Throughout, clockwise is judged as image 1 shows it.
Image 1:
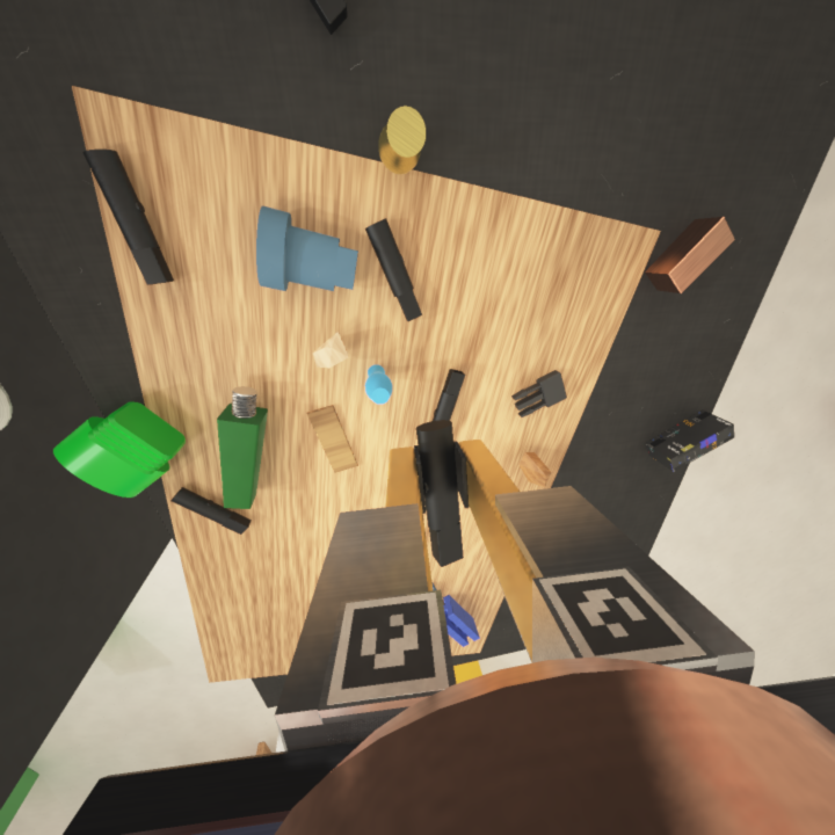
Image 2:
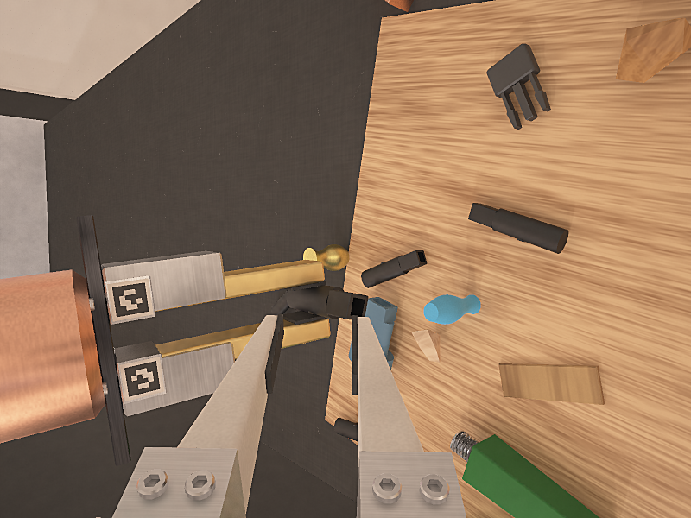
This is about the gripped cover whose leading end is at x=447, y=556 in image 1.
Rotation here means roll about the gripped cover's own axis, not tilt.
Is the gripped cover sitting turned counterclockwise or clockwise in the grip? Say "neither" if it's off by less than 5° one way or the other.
counterclockwise
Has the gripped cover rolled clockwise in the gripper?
no
